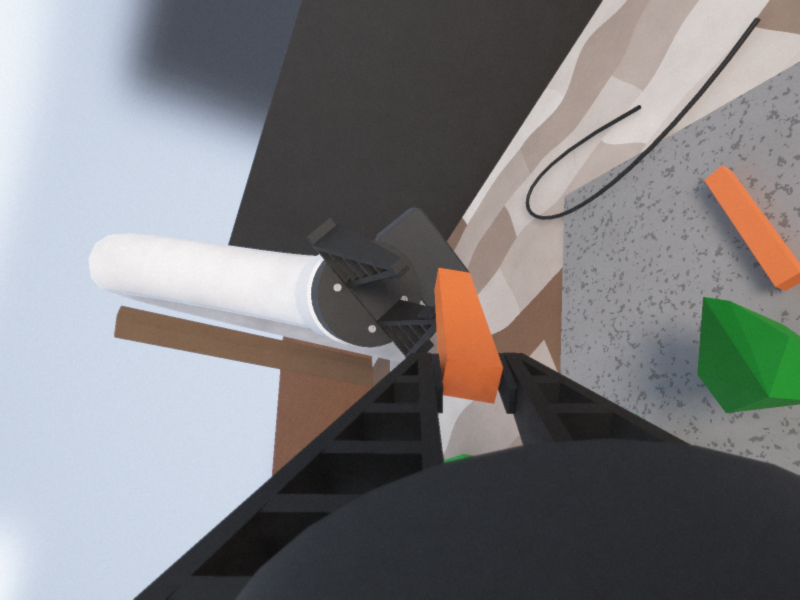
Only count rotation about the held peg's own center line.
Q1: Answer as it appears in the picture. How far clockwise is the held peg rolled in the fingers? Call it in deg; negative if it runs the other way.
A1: 9
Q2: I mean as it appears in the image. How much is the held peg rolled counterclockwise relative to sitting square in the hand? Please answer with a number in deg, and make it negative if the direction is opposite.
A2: -9
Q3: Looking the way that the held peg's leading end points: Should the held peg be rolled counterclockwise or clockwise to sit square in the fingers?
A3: Counterclockwise
